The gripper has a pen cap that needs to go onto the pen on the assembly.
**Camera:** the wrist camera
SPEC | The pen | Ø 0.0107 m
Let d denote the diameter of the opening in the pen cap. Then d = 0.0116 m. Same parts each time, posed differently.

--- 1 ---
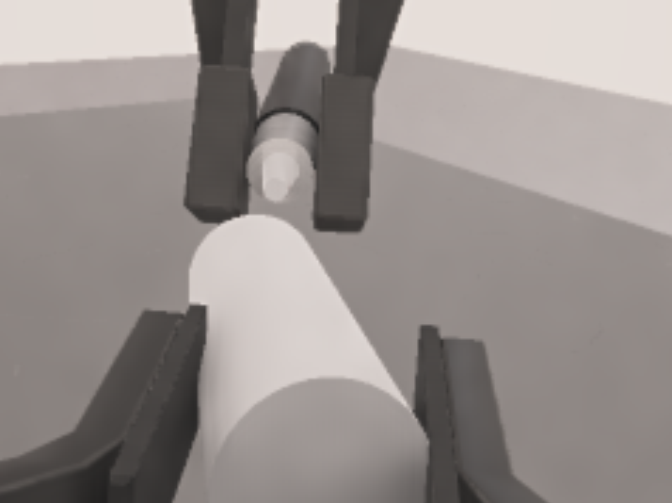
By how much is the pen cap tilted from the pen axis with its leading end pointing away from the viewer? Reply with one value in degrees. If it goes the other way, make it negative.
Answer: 8

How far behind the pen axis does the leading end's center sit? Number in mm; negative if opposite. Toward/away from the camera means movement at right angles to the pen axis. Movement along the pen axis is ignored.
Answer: 1.6

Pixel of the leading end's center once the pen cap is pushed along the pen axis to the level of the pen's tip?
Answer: (272, 201)

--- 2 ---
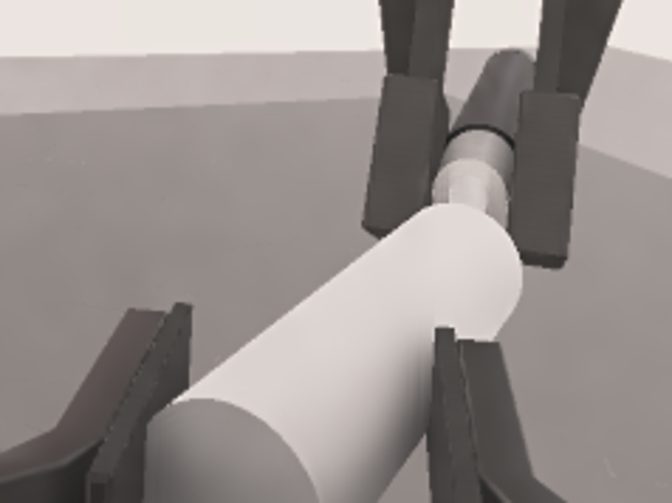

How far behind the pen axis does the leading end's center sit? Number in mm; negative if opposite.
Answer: -0.6

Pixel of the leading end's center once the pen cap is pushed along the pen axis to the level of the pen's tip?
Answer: (473, 217)

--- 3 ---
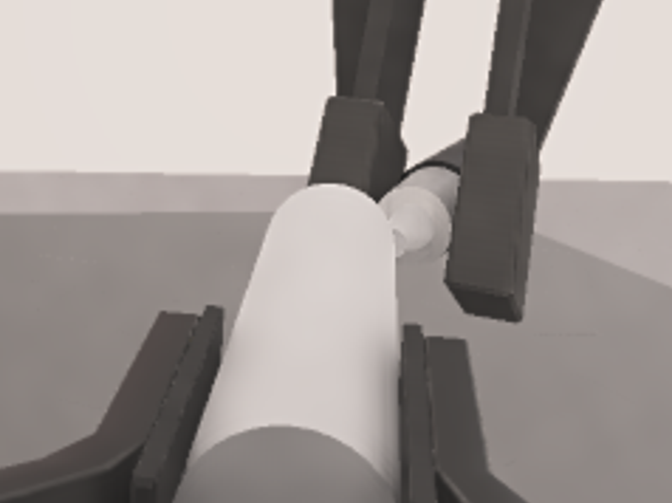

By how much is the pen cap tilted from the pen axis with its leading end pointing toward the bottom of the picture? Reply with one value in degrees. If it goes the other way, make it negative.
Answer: -9

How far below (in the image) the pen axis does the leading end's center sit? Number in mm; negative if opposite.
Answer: -0.5

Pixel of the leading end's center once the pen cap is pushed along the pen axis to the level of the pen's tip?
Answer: (344, 235)

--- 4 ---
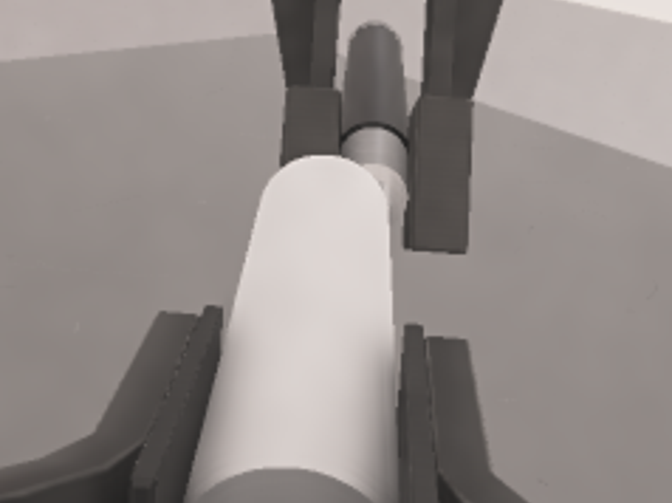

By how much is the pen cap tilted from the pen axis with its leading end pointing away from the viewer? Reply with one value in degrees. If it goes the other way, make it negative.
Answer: -4

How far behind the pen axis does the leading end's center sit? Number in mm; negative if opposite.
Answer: -9.1

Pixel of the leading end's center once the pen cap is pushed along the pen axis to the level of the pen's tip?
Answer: (332, 153)

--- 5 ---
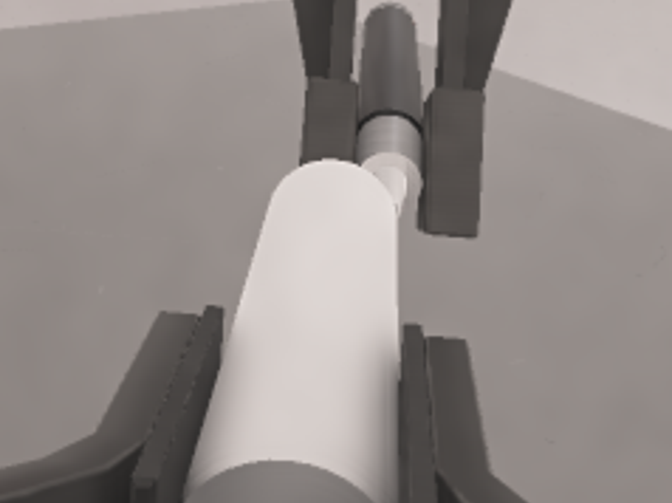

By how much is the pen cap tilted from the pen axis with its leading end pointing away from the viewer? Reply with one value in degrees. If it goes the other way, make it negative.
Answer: 0

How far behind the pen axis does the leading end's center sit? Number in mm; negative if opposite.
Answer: -10.8

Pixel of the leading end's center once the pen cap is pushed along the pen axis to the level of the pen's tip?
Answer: (344, 132)
